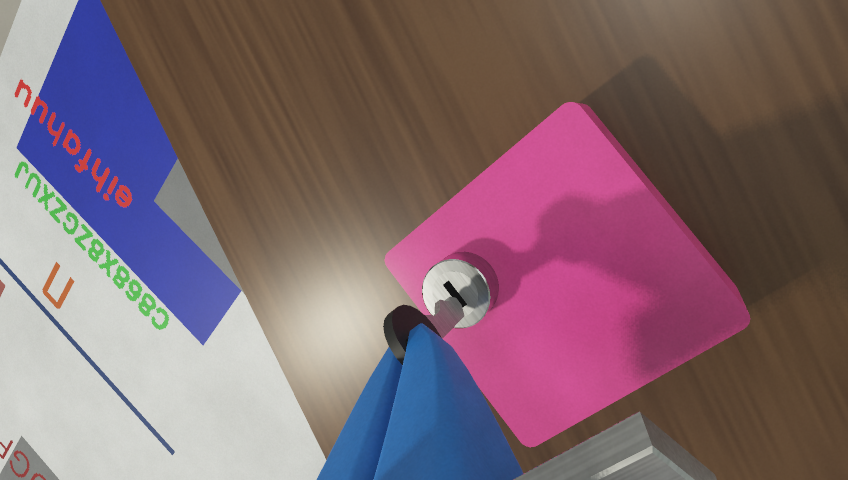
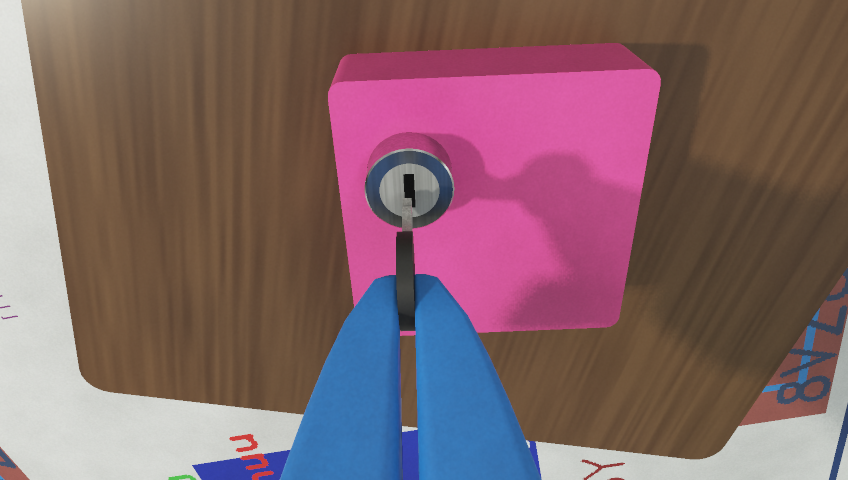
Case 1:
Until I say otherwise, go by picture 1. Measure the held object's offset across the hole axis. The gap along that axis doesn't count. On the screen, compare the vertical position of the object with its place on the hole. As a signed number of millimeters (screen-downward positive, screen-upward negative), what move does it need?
-2 mm
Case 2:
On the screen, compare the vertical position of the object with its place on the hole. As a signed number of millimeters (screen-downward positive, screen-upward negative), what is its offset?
+2 mm
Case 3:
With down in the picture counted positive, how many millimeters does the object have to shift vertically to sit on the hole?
-2 mm
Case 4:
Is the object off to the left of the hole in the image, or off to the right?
It's off to the right.
